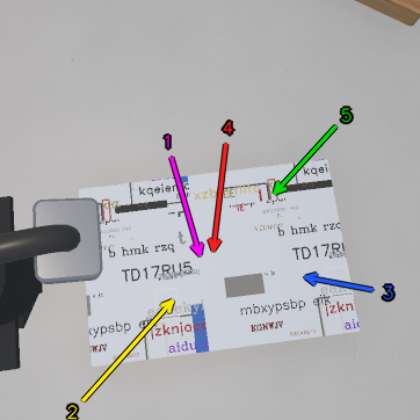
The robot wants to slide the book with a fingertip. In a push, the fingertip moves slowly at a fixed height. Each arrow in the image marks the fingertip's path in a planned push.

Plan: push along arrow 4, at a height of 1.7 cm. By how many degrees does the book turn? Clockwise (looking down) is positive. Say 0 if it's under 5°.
0
